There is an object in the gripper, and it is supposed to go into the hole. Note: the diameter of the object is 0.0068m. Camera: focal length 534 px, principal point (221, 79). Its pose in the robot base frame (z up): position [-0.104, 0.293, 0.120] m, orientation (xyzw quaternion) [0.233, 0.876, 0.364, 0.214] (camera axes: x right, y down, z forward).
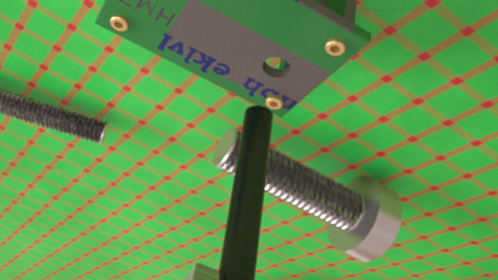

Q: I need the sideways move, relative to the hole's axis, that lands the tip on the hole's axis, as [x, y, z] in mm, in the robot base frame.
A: [-2.9, -0.4, 0.0]
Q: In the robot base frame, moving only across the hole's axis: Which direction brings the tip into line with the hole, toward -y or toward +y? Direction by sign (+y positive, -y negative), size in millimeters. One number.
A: -0.4
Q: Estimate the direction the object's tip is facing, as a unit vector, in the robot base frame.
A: [0.07, 0.01, -1.00]
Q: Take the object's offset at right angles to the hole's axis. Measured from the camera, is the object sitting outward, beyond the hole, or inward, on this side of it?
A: Outward
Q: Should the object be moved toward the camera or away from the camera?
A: toward the camera
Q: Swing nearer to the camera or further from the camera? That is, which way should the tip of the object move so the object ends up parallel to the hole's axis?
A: Nearer
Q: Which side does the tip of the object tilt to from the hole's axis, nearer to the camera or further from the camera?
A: Further
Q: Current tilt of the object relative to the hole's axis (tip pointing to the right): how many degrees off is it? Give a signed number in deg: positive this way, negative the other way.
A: -3
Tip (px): (259, 113)
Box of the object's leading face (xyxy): [246, 105, 271, 121]
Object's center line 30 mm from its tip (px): (242, 229)
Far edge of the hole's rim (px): (274, 77)
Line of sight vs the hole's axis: 47°
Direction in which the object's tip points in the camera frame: [0.15, -0.71, 0.69]
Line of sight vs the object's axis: 50°
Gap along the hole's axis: 13.4 mm
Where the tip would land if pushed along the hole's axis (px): (267, 72)
